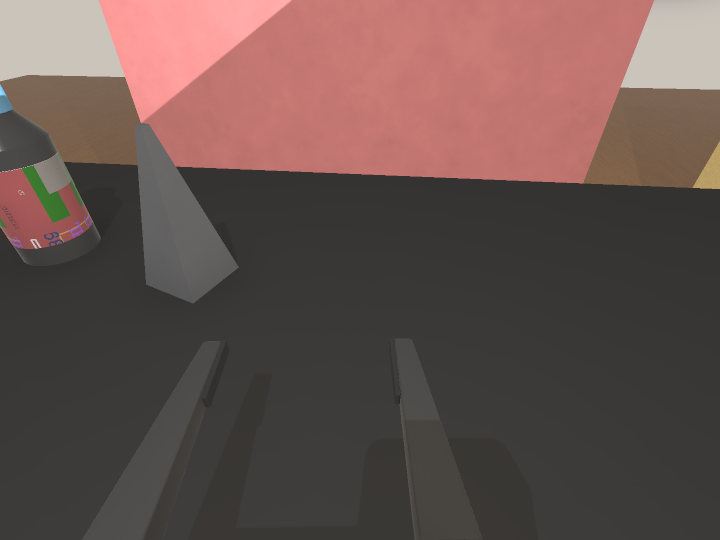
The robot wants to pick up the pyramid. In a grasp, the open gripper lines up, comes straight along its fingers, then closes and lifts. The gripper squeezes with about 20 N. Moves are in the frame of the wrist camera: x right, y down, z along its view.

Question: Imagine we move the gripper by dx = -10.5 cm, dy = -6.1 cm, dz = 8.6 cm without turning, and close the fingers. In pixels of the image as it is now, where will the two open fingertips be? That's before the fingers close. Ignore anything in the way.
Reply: (105, 217) and (206, 216)

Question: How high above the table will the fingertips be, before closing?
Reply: 4.8 cm

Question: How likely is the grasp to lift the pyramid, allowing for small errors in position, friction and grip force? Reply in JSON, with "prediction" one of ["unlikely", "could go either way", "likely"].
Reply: {"prediction": "could go either way"}

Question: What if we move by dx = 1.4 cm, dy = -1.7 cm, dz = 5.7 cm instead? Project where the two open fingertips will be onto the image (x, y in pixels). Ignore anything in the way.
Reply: (293, 291) and (407, 290)

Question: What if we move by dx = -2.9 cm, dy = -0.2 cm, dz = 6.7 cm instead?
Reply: (218, 316) and (328, 315)
